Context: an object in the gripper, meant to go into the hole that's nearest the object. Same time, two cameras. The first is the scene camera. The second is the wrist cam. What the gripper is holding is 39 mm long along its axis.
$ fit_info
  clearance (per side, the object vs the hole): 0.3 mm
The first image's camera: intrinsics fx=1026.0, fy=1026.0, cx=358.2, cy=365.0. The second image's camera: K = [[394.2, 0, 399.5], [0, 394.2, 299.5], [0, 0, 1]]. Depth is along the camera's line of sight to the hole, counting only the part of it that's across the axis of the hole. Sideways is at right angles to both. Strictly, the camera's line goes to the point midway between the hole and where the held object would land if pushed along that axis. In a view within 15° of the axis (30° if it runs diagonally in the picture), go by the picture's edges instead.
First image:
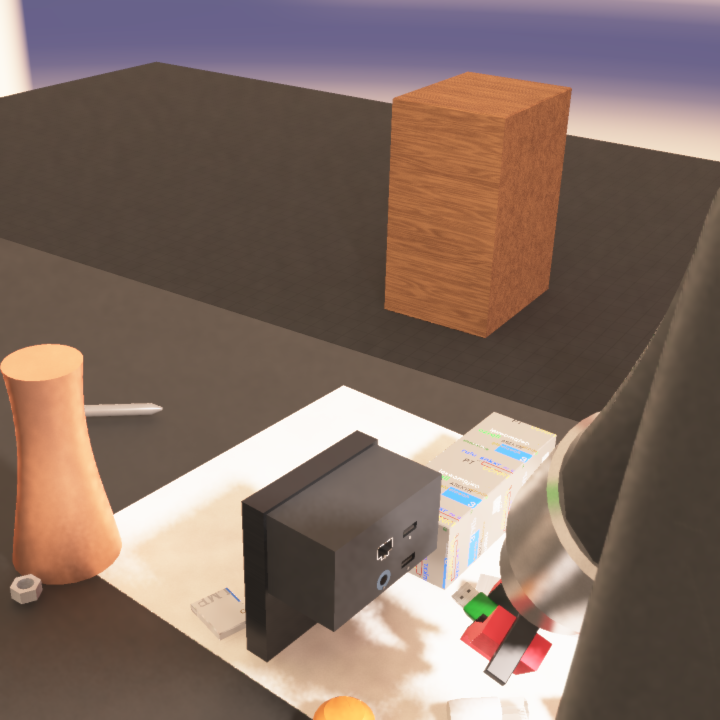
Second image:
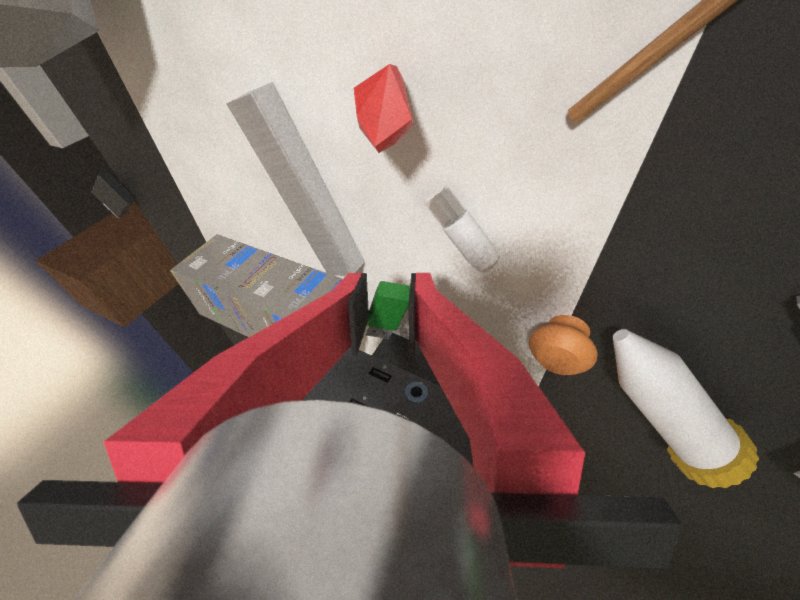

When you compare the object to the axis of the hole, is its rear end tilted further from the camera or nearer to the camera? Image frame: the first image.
nearer

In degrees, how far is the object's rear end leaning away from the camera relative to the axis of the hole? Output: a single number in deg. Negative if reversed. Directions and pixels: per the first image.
-14

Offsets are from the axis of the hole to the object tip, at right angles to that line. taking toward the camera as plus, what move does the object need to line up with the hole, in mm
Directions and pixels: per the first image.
+1.6 mm

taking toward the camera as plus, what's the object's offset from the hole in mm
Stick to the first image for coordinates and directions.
-1.6 mm

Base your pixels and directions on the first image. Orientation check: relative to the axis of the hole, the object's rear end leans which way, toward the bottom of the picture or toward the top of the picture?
down

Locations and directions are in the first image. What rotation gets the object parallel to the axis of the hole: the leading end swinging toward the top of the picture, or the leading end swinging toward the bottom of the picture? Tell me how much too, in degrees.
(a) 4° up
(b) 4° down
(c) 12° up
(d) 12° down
d

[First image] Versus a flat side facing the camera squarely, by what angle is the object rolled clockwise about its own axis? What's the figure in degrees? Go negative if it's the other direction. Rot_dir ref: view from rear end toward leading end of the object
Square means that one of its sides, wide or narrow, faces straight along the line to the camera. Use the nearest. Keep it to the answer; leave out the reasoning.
+12

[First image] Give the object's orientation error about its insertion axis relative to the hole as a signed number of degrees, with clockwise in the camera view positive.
-26°

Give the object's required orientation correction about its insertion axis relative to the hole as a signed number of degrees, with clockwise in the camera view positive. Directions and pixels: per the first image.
26°

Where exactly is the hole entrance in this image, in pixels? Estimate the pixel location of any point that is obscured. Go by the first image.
x=408, y=560

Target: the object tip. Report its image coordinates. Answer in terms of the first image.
x=460, y=590

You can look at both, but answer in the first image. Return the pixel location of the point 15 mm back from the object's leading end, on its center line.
x=477, y=606

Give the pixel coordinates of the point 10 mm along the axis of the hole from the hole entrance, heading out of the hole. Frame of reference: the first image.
x=422, y=567

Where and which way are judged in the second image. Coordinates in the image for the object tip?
x=377, y=333

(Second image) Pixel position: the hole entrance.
x=380, y=374

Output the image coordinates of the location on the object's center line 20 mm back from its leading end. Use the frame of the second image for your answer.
x=385, y=313

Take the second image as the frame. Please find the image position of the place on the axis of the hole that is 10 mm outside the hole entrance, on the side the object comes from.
x=378, y=365

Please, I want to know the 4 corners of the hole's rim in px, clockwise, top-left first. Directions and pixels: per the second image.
x=372, y=366, x=392, y=375, x=387, y=383, x=367, y=373

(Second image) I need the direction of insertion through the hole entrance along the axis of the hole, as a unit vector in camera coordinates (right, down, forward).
[0.03, 0.66, 0.75]

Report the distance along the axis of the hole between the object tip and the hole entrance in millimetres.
35.4 mm

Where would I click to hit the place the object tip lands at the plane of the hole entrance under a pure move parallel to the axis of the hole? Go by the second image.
x=382, y=371

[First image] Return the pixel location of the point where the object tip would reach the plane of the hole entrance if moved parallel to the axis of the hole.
x=408, y=563
